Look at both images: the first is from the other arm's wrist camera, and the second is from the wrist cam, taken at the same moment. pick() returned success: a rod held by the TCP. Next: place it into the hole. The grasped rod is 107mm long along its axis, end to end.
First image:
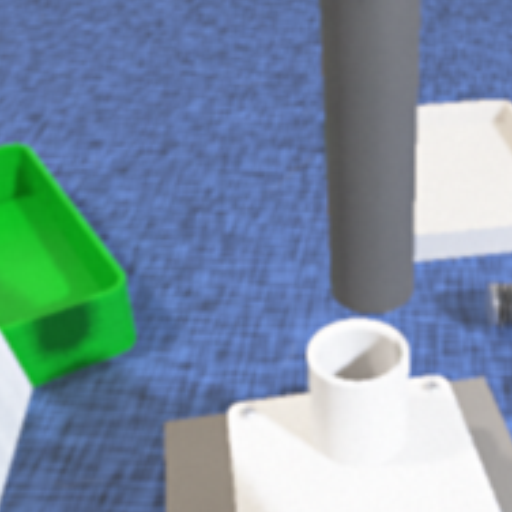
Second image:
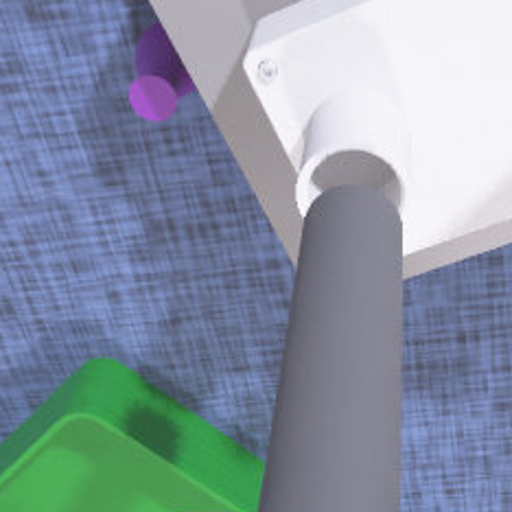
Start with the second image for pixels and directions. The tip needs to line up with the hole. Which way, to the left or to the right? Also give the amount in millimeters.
Left, 0.3 mm

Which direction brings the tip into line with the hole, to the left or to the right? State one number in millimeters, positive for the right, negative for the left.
-0.3

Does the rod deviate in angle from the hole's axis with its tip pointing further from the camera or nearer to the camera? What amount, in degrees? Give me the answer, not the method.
Nearer, 0.5°

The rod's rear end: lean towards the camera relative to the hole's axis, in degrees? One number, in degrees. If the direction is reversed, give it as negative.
-0.5

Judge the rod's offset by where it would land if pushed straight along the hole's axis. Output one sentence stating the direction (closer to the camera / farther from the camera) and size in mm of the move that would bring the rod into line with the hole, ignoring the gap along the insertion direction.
Move it 3.8 mm farther from the camera.

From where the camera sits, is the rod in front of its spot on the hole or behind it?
in front
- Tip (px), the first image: [372, 294]
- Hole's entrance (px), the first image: [358, 351]
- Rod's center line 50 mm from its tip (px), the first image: [370, 108]
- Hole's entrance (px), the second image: [354, 195]
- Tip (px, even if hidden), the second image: [353, 224]
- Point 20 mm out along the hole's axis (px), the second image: [350, 241]
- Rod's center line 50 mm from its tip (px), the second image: [341, 374]
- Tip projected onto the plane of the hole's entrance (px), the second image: [356, 180]
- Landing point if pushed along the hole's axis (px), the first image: [372, 355]
